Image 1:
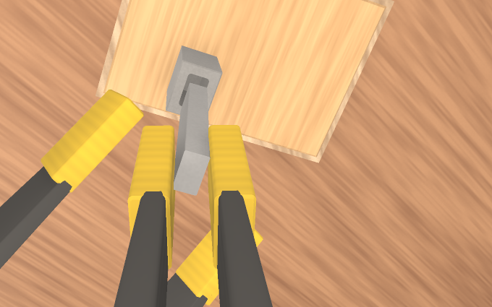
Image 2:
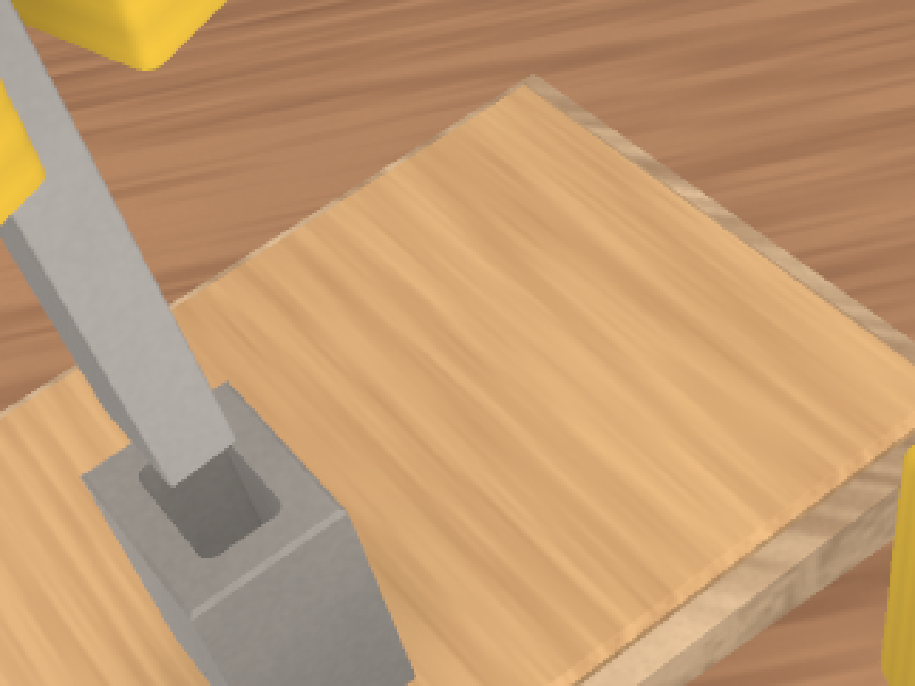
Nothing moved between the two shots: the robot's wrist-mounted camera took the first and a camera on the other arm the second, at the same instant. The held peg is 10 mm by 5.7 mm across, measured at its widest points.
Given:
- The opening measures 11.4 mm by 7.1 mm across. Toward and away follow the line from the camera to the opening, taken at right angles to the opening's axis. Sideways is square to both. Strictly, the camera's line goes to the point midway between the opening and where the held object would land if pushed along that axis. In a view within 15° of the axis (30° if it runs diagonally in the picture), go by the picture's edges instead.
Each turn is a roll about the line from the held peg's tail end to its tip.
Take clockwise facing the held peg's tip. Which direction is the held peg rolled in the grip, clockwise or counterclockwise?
counterclockwise

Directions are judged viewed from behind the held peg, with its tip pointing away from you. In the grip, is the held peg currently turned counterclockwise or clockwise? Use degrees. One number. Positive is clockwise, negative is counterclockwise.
18

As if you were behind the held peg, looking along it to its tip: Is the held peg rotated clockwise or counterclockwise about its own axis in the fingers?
clockwise
